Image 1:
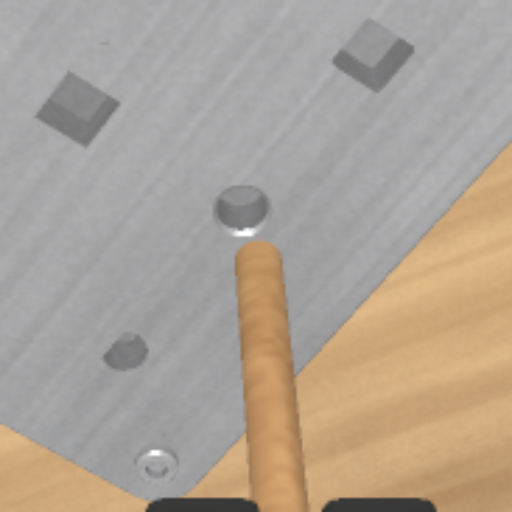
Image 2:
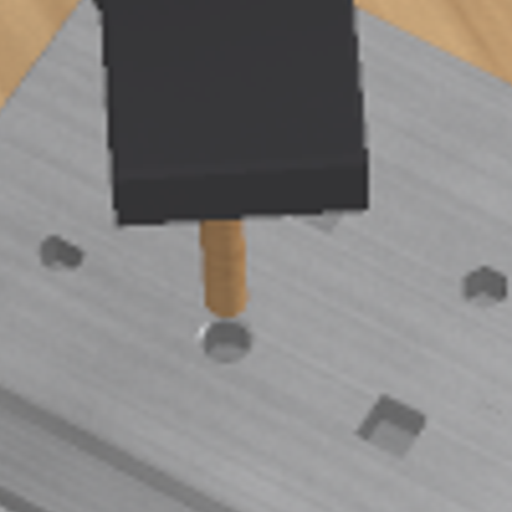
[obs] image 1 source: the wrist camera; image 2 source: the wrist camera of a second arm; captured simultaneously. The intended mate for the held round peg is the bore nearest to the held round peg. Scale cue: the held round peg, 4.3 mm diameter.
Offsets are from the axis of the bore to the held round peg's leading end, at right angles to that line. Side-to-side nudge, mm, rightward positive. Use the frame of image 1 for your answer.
-1 mm
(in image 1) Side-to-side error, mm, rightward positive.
1 mm
